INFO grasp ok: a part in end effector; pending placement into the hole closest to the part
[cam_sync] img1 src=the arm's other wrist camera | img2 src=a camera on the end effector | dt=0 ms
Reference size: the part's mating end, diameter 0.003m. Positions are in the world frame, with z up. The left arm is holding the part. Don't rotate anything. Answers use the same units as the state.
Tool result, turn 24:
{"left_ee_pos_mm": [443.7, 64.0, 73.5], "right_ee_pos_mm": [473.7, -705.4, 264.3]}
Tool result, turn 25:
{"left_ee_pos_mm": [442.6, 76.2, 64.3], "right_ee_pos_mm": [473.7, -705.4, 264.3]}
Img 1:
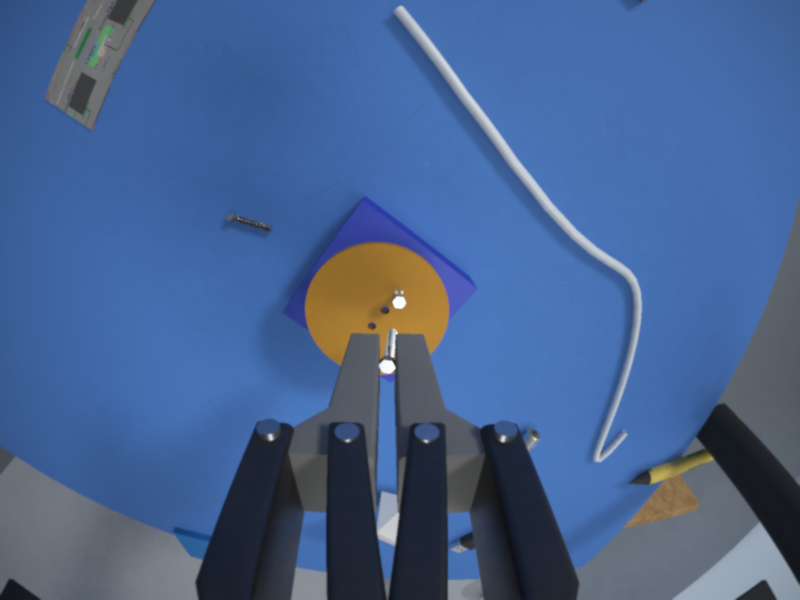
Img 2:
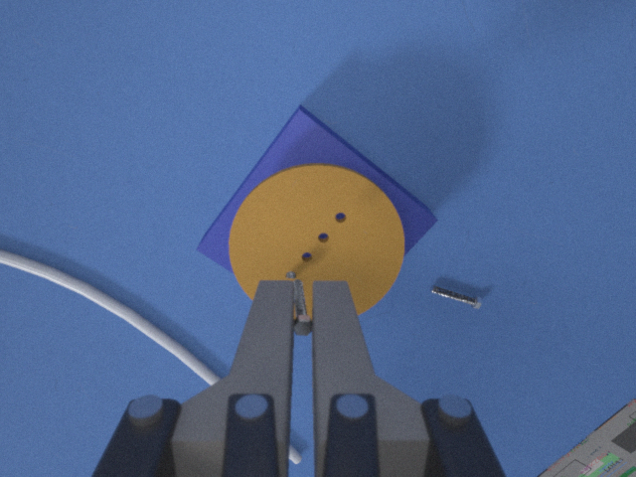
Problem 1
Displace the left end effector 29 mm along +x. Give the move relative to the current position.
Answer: [29.0, 0.0, 0.0]
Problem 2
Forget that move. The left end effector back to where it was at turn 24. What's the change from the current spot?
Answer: [1.1, -12.2, 9.2]
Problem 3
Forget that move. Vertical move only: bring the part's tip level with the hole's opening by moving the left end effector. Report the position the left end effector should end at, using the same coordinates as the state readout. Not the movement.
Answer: [442.6, 76.2, 46.7]
